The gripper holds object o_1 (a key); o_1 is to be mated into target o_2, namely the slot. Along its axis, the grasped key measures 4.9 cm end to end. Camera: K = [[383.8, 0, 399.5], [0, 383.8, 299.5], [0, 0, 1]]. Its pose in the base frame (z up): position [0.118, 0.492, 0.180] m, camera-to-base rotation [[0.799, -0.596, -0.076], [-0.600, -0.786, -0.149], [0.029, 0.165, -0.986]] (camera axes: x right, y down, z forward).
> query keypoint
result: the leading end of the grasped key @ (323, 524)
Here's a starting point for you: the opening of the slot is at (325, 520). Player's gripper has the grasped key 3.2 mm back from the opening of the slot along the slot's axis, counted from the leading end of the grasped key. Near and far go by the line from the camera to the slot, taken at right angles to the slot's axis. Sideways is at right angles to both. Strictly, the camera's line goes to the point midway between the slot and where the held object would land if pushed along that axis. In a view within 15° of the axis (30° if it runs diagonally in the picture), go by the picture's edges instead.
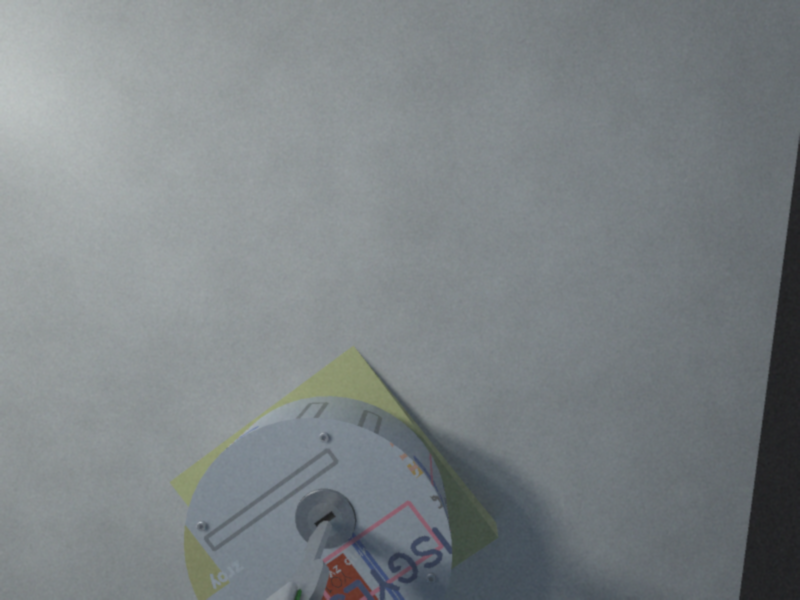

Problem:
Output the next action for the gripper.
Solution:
It's lined up and straight, so slide it straight in.
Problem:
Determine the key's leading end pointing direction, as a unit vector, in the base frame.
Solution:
[0.00, -0.13, -0.99]
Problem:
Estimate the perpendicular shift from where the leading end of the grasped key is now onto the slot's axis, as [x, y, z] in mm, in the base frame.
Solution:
[-0.1, 0.1, 0.0]
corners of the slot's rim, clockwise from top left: (313, 523), (331, 510), (336, 516), (318, 529)
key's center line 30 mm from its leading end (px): (300, 583)
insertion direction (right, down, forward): [0.05, -0.06, 1.00]
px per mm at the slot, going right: 2.4
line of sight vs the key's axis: 36 degrees
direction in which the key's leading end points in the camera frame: [0.05, -0.06, 1.00]
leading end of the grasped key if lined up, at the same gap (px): (323, 524)
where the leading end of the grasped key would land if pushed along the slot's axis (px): (325, 520)
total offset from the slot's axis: 0 mm
